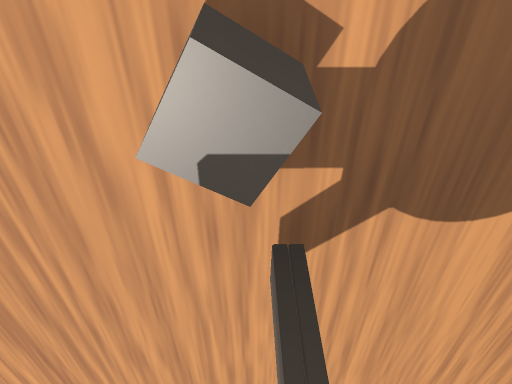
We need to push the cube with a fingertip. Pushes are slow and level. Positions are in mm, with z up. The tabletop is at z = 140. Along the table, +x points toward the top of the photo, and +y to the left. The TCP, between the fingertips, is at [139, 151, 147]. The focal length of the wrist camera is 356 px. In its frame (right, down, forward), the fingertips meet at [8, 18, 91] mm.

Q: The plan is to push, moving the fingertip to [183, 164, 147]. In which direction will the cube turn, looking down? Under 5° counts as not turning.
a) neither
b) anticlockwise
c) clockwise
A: a

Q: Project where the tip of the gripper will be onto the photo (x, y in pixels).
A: [229, 98]

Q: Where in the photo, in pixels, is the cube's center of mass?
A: [227, 106]

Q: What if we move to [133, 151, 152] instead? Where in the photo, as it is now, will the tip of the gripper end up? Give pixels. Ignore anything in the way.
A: [286, 292]

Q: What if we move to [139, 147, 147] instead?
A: [302, 260]

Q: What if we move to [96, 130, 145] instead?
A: [341, 339]
